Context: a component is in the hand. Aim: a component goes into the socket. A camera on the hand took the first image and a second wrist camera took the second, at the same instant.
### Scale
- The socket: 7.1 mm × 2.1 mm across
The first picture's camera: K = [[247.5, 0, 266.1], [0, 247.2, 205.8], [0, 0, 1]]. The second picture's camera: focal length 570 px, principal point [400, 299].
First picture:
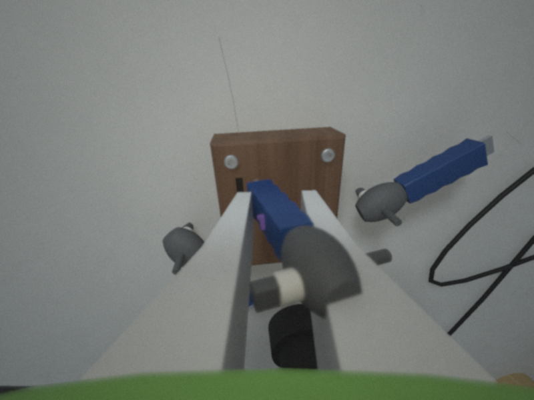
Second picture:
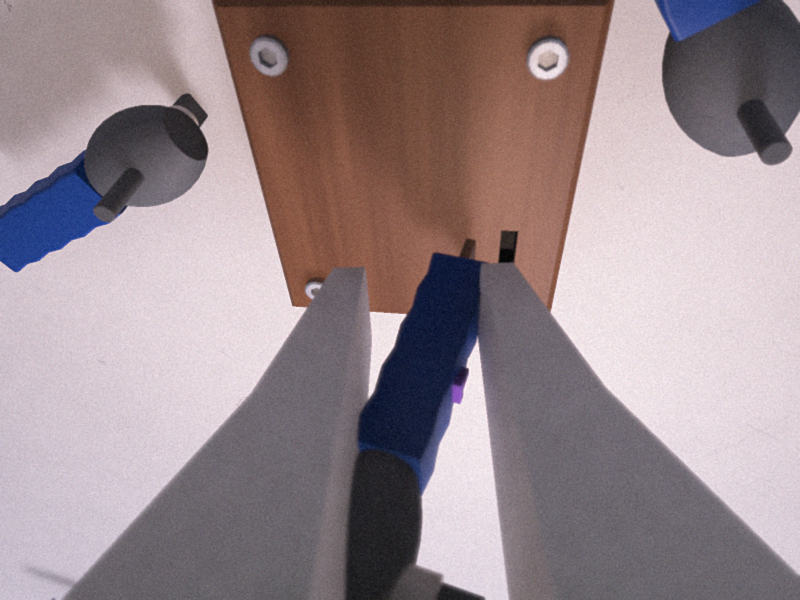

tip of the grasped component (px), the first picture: [255, 189]
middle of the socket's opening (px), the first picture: [240, 188]
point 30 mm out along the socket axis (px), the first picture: [240, 247]
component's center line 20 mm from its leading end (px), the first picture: [278, 218]
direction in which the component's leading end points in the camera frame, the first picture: [-0.30, -0.40, 0.87]
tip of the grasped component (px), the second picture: [470, 256]
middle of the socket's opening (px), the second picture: [507, 252]
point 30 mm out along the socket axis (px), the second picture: [505, 458]
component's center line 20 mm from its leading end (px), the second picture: [423, 377]
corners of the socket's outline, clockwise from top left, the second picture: [501, 230], [518, 231], [513, 272], [497, 271]
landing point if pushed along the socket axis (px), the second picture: [471, 250]
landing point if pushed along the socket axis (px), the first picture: [255, 187]
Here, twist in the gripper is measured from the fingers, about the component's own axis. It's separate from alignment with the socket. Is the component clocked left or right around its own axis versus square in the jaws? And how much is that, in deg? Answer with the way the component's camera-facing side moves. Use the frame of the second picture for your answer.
0°
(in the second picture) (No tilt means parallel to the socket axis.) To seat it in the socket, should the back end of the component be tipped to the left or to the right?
right
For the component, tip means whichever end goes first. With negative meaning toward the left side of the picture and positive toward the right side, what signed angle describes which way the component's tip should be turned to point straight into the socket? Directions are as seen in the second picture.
-12°
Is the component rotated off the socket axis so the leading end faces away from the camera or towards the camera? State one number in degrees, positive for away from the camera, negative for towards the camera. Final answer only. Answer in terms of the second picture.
-1
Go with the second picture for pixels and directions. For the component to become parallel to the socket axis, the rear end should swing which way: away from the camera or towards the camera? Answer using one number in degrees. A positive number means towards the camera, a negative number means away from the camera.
1
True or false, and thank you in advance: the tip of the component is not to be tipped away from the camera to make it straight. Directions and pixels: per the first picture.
True
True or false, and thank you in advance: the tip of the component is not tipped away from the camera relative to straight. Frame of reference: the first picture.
False
